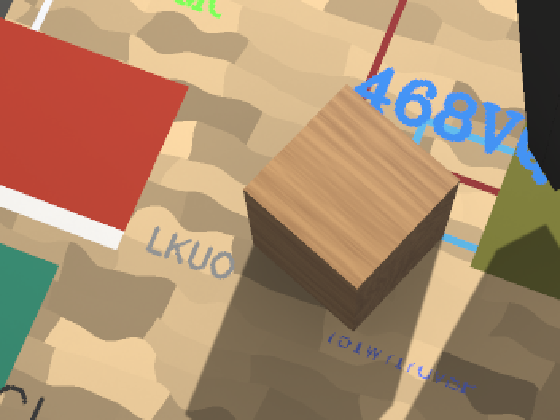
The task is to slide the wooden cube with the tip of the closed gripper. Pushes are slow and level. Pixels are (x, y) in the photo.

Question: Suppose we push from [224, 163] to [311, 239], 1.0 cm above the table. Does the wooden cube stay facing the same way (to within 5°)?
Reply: No
